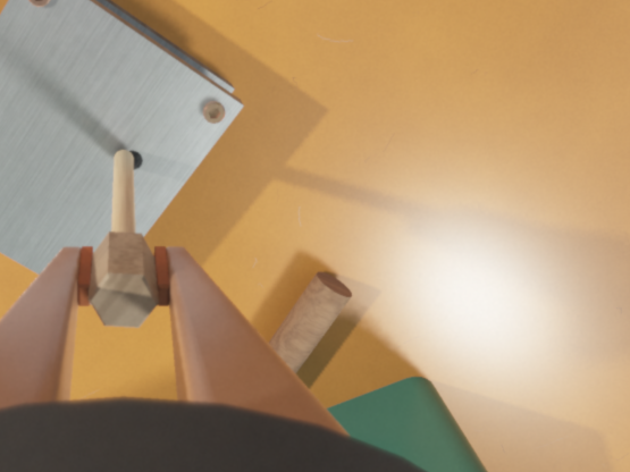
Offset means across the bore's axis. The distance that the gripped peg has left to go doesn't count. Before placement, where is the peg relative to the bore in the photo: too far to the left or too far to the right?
It's too far to the left.
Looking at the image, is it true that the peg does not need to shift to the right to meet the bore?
No
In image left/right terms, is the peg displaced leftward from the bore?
Yes
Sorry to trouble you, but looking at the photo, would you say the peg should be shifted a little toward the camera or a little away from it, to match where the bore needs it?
away
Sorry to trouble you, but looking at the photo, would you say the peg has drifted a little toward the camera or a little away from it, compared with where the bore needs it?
toward
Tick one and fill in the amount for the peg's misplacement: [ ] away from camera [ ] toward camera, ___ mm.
Toward camera, 1.4 mm
